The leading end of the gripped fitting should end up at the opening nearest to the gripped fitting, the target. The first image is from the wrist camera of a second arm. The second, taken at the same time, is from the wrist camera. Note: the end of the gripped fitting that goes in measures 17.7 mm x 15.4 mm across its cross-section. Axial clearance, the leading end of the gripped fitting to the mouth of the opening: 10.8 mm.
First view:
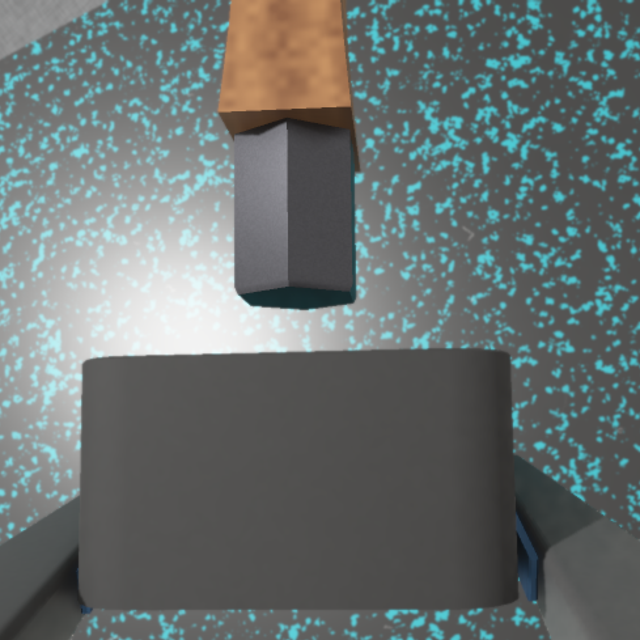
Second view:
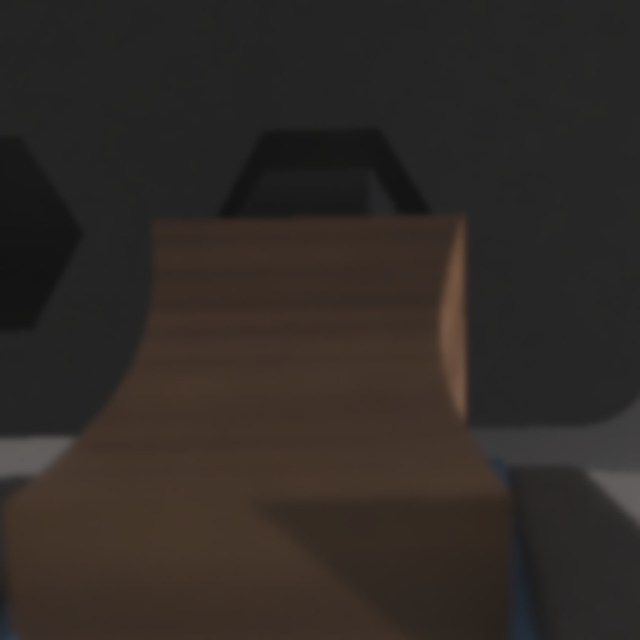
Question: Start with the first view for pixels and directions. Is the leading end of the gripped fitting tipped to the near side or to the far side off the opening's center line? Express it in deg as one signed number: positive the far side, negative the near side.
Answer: 0
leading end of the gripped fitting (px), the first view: (297, 299)
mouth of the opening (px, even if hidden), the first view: (298, 379)
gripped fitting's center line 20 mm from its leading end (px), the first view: (296, 155)
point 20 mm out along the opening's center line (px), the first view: (297, 232)
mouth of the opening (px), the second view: (324, 228)
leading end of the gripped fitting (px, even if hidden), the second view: (320, 257)
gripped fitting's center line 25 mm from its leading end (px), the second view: (308, 341)
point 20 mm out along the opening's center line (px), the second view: (316, 285)
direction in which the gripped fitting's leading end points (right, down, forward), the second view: [0.00, -0.23, 0.97]
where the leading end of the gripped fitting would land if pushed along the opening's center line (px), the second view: (324, 228)
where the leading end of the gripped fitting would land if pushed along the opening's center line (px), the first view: (298, 379)
